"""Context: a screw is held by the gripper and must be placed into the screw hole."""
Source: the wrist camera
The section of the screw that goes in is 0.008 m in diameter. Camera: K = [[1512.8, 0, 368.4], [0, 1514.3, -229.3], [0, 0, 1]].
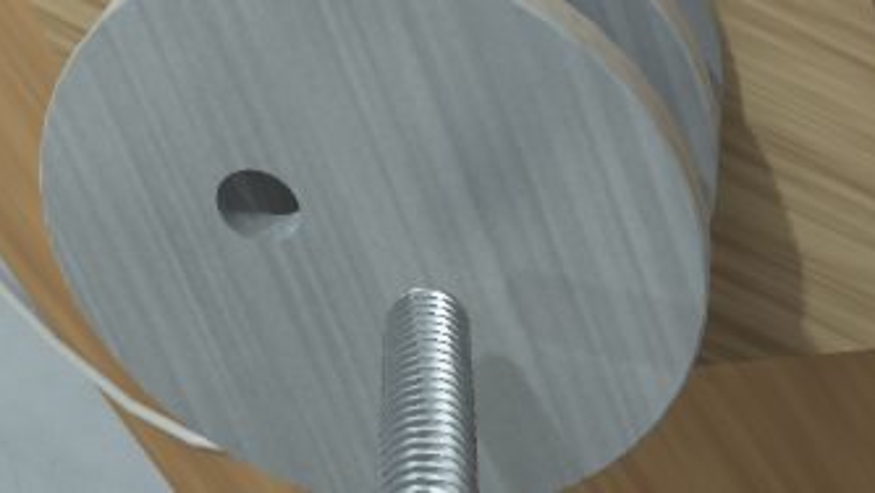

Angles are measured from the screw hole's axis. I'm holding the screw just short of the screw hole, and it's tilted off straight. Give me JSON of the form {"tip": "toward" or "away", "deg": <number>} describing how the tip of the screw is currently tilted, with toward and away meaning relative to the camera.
{"tip": "away", "deg": 18}
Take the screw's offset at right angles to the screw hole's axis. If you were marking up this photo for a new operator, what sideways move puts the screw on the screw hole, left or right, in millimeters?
Left, 19 mm
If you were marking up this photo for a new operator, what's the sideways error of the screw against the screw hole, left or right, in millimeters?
Right, 19 mm
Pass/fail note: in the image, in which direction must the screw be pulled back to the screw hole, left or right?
Left
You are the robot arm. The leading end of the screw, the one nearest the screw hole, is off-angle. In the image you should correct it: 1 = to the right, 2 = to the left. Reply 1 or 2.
1
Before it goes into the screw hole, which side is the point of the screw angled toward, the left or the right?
It's angled toward the left.
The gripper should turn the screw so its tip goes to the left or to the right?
So the tip goes to the right.
